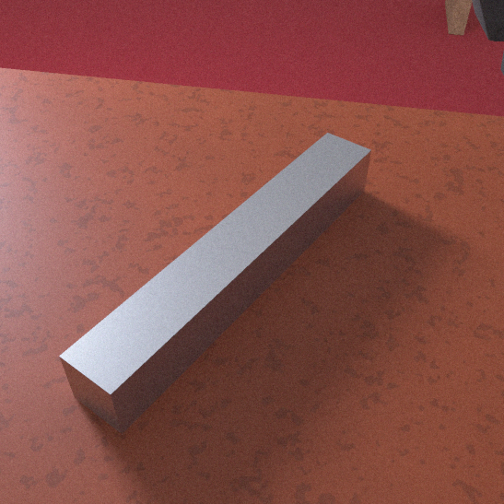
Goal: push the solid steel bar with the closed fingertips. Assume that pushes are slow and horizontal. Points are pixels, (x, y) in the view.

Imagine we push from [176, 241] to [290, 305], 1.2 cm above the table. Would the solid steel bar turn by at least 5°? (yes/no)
yes
